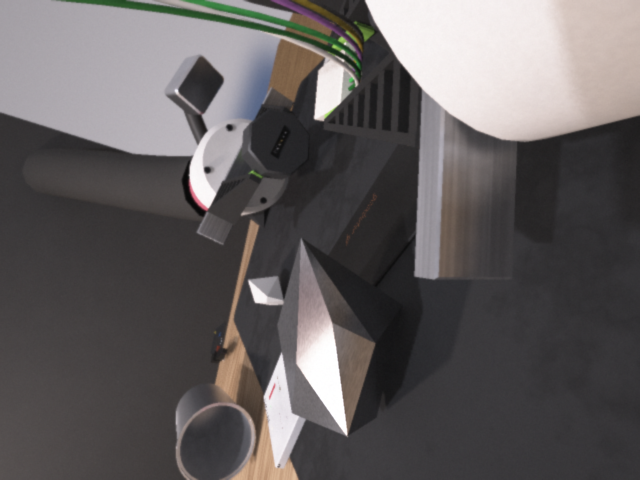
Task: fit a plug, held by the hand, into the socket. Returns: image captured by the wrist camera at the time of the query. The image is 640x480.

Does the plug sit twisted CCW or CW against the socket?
It sits twisted 23° CCW.
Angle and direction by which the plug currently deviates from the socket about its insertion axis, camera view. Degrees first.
23° counterclockwise
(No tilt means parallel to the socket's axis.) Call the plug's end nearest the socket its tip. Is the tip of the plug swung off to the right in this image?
Yes.
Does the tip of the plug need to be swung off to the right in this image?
No.
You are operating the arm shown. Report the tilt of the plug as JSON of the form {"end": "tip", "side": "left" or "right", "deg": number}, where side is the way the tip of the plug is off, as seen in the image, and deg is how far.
{"end": "tip", "side": "right", "deg": 3}
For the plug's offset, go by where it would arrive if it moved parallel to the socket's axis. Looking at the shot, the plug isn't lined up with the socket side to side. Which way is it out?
Left
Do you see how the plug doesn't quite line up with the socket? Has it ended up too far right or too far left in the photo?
It's ended up too far left.
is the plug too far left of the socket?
yes
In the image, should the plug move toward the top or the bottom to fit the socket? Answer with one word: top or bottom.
bottom
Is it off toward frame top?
Yes
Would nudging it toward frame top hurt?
Yes
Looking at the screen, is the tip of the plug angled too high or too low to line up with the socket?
Too high
